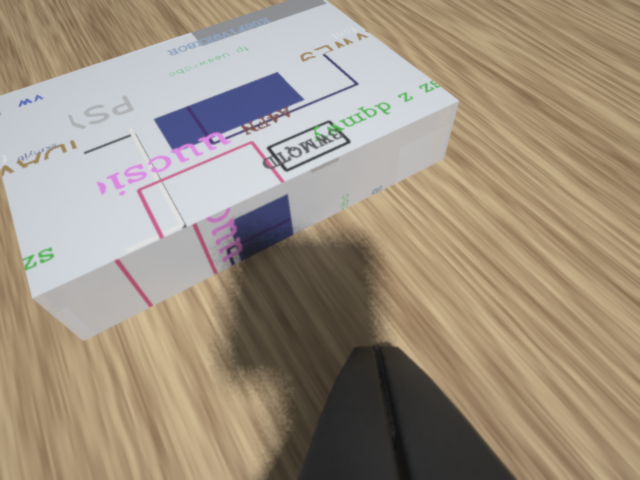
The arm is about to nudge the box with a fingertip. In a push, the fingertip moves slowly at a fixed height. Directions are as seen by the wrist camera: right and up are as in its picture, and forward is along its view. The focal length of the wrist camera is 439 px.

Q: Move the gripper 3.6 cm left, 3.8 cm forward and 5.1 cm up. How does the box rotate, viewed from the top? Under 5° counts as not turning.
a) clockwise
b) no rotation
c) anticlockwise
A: b

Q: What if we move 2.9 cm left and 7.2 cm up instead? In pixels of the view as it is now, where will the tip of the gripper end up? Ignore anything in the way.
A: [263, 69]

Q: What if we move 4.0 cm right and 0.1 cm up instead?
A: [531, 348]

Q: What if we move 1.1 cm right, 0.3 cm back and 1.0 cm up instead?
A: [420, 314]
